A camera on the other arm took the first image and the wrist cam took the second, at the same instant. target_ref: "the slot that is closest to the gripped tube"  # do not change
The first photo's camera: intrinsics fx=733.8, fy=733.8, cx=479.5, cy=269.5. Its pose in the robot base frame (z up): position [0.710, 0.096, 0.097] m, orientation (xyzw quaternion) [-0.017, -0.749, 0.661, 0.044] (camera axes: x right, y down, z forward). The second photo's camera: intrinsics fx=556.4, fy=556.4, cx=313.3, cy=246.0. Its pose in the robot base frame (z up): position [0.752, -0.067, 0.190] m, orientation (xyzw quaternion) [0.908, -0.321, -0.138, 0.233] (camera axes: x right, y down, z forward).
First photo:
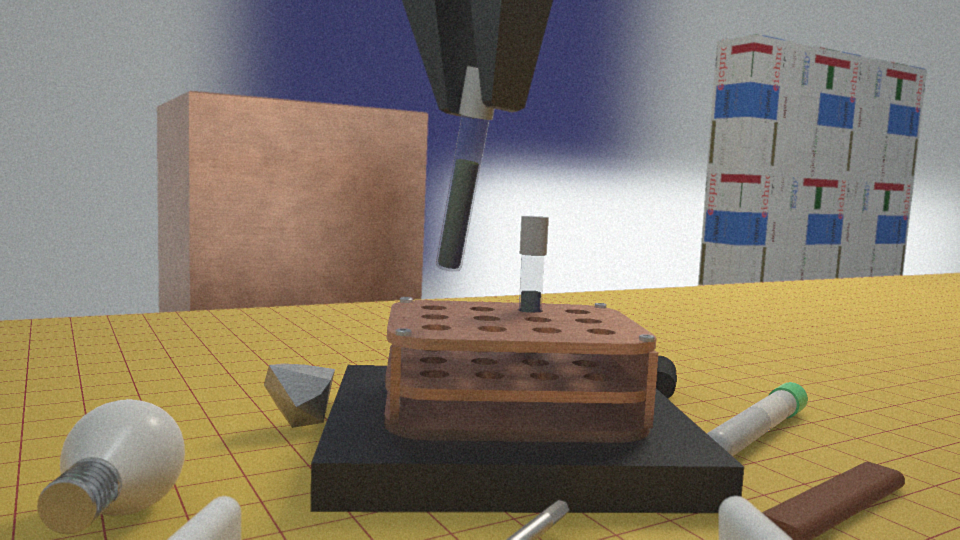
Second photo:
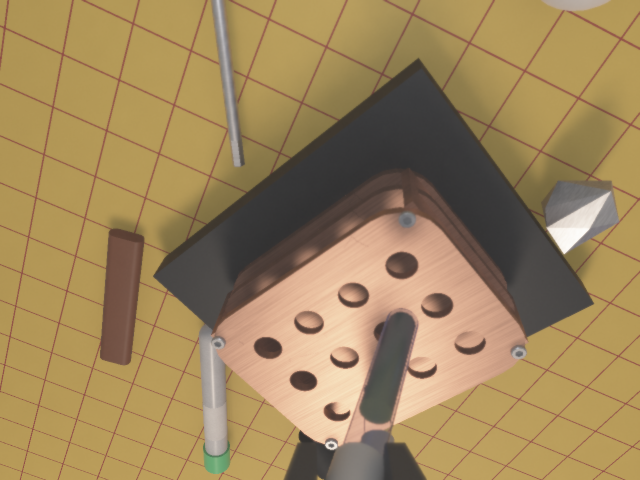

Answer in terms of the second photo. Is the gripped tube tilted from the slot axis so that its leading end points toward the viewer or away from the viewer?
away
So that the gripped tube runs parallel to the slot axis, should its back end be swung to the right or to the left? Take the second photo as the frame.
right
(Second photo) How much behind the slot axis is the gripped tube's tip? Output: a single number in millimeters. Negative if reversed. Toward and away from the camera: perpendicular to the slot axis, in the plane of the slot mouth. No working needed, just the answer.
5.4
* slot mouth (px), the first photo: [436, 327]
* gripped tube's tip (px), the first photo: [448, 267]
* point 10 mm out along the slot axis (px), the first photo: [437, 297]
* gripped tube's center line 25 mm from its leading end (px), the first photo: [461, 195]
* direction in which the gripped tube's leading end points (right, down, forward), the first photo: [-0.18, 0.94, 0.27]
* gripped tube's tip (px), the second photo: [403, 320]
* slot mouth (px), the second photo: [401, 265]
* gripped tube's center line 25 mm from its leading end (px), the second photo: [385, 379]
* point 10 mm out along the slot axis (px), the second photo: [403, 284]
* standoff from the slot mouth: 19.6 mm
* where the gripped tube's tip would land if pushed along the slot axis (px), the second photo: [400, 280]
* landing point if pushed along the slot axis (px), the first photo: [446, 325]
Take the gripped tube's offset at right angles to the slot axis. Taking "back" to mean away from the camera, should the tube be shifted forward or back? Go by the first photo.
forward
